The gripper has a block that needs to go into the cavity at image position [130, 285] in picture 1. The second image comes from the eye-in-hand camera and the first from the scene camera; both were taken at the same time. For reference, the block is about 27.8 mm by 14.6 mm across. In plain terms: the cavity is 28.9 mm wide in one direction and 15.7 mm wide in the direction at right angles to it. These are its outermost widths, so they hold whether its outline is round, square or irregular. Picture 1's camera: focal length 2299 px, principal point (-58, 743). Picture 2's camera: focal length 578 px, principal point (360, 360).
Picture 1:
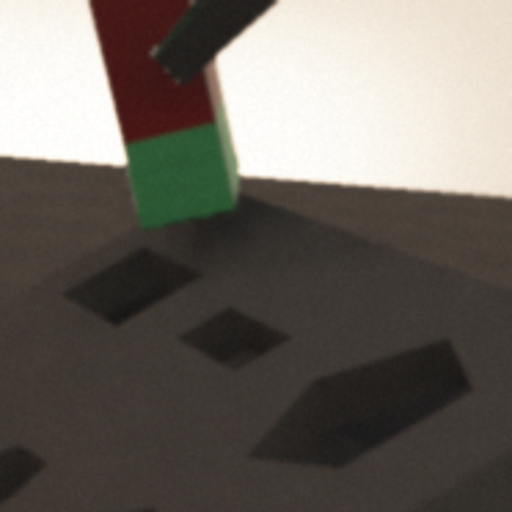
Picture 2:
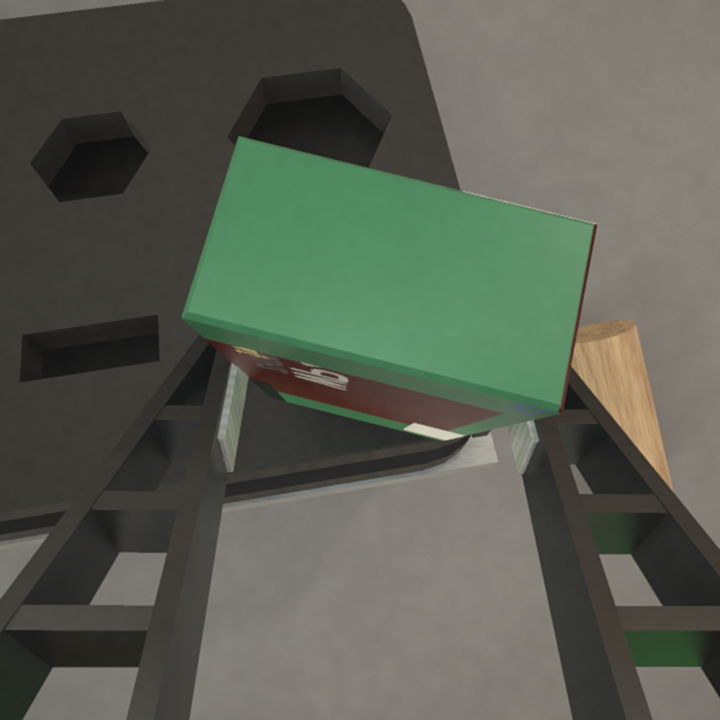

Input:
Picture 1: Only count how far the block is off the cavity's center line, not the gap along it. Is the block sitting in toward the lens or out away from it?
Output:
out
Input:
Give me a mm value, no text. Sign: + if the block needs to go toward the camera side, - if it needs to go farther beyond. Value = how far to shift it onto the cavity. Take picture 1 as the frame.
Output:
5.5
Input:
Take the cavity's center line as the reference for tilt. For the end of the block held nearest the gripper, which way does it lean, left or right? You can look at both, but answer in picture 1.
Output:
right
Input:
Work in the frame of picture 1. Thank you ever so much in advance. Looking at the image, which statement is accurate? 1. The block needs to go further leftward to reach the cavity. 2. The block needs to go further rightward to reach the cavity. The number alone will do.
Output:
1
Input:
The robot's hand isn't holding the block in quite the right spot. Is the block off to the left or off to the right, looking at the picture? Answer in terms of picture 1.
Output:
It's off to the right.
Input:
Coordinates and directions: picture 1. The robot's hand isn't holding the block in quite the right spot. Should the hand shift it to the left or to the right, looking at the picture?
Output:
It should shift it to the left.
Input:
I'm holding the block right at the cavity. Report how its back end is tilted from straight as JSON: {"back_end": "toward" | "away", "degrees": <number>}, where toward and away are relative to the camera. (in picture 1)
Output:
{"back_end": "away", "degrees": 3}
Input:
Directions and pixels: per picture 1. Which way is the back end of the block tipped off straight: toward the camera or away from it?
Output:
The back end is tipped away from the camera.
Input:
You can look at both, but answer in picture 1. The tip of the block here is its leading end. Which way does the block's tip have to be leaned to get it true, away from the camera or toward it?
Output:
Away
